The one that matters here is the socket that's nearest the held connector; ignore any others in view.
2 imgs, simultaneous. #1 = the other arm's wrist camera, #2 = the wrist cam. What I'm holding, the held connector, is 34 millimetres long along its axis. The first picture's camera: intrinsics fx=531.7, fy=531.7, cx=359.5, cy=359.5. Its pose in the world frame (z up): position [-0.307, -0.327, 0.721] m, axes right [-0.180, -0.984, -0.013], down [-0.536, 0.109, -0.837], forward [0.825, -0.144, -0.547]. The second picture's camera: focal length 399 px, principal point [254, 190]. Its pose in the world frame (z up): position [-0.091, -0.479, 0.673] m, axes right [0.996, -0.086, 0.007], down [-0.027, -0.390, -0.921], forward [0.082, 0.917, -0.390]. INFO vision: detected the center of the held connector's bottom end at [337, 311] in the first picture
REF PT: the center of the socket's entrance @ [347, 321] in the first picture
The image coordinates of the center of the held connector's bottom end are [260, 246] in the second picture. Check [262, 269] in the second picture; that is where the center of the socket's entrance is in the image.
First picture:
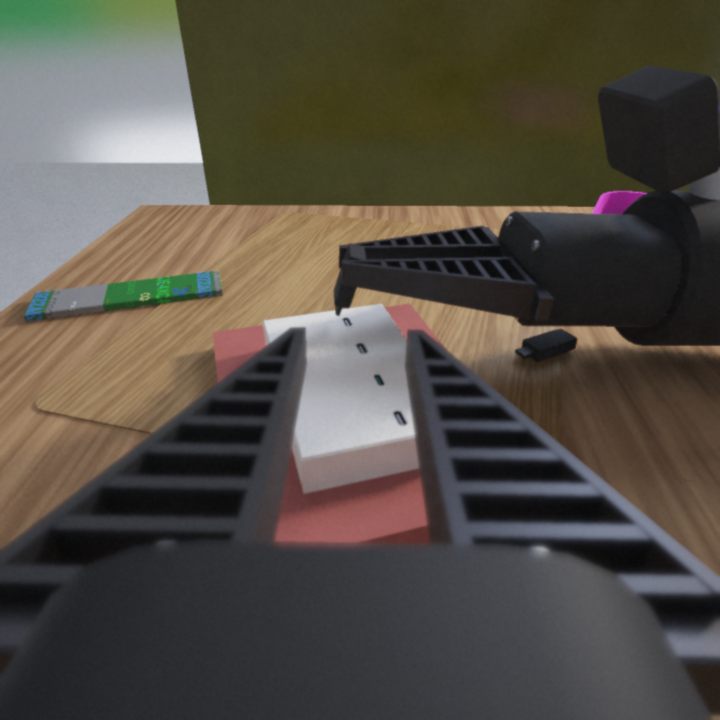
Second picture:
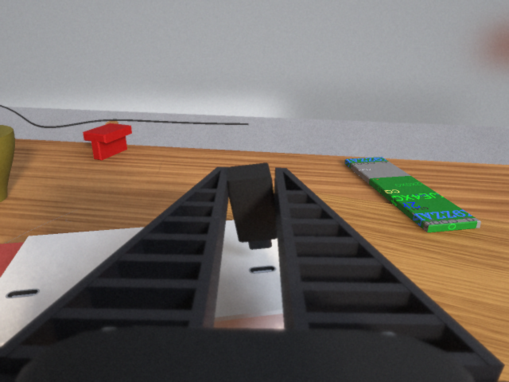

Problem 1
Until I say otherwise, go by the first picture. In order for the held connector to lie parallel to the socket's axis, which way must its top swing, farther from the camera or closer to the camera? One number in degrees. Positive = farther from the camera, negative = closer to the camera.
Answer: 7
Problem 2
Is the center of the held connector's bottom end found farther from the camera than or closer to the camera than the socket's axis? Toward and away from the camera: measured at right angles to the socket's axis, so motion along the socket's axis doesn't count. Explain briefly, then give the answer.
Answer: The first picture: bottom at [337, 311], socket at [347, 321]
The second picture: bottom at [260, 246], socket at [262, 269]
Let g be the gap along the axis, d the offset away from the first picture's camera, and s the offset to the right in the first picture
s ≈ -4.7 mm
In the first picture it looks 5.1 mm out along the axis: 0.87 g + 0.49 d = 5.1
In the second picture it looks -0.8 mm across the axis (right is positive): 1.0 d - 0.02 s = -0.8
Solving: g = 6.4 mm, d = -0.9 mm
=> closer
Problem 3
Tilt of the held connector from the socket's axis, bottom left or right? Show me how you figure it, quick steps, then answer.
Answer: Bottom at [337, 311]
30 mm back along its center line: [354, 259]
If it were straight, that would be at [334, 253]
The difference has a component of 19.8 px right
At about 2.19 px/mm, that's 19.8 / 2.19 = 9.0 mm
Its top leans asin(9.0 / 30) = 17° that way, so its bottom points left
=> left
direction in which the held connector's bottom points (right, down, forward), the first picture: [-0.29, 0.74, 0.61]
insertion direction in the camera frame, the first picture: [0.01, 0.84, 0.55]
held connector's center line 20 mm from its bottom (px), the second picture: [253, 205]
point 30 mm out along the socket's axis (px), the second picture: [263, 191]
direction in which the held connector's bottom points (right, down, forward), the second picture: [0.12, 0.76, 0.64]
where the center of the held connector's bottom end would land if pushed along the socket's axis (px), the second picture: [260, 261]
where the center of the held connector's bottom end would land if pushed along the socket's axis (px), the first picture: [337, 323]
